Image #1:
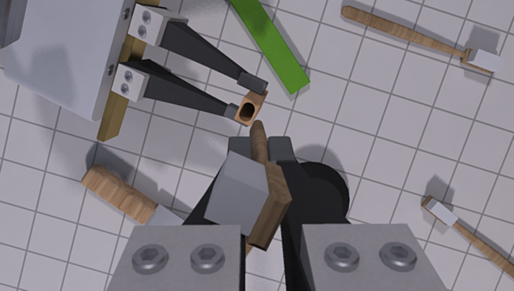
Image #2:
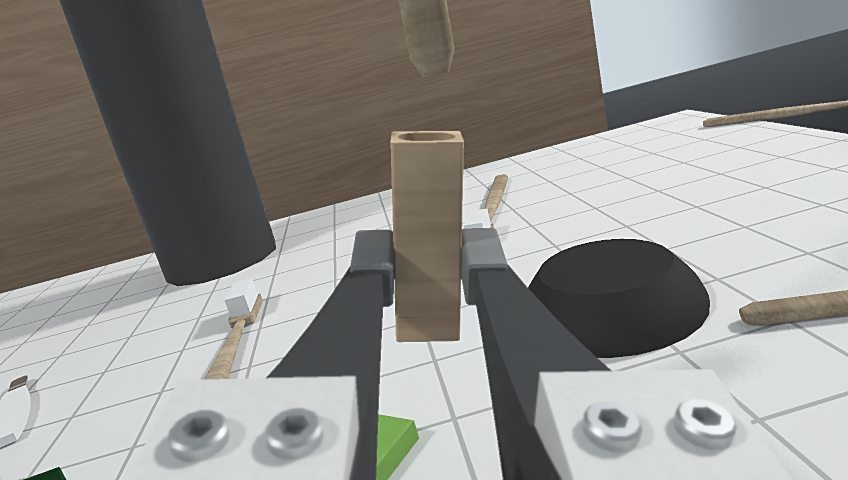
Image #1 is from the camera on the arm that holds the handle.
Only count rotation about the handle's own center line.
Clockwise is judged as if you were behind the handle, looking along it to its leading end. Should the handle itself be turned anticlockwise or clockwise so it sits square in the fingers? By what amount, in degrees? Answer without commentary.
Anticlockwise, 25°
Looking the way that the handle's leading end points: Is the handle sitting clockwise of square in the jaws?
Yes
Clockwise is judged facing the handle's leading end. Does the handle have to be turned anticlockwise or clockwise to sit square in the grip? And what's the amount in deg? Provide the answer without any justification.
Clockwise, 25°
